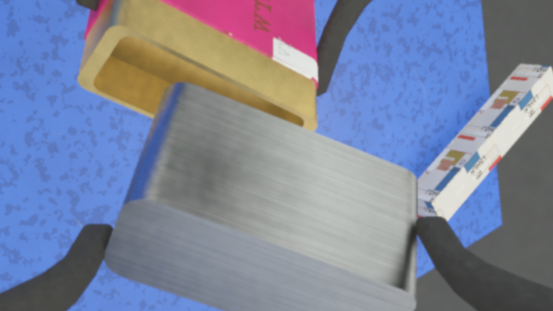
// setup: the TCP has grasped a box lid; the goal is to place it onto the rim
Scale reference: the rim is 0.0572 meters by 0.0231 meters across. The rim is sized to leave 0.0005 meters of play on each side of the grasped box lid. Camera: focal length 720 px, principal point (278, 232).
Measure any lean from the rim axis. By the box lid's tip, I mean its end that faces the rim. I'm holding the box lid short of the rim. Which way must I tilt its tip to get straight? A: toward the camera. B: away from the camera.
A

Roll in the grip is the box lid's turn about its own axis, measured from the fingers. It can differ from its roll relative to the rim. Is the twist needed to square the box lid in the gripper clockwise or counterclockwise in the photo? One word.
counterclockwise

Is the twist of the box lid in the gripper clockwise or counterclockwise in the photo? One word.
clockwise

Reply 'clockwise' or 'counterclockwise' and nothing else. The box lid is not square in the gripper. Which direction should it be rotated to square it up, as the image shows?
counterclockwise

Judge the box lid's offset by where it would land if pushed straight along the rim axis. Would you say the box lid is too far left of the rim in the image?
No

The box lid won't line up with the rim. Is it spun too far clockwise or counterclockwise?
It's spun 13.0° too far counterclockwise.

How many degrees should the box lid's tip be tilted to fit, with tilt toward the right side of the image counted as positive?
-8.0°

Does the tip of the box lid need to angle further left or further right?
Further left
